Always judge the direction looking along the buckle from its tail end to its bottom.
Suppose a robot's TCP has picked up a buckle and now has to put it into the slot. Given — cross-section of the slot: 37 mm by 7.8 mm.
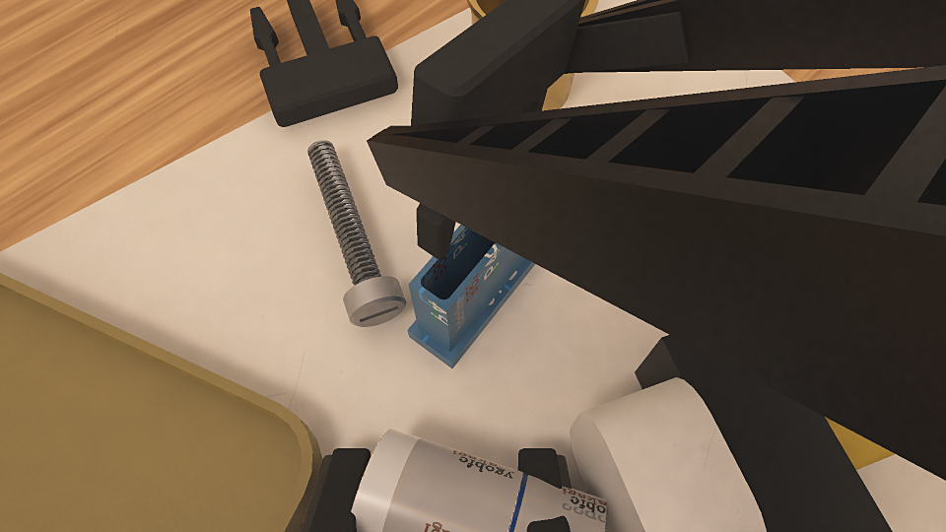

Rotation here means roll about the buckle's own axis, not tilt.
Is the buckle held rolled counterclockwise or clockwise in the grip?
Counterclockwise
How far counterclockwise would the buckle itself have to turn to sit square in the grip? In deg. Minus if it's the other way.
-6
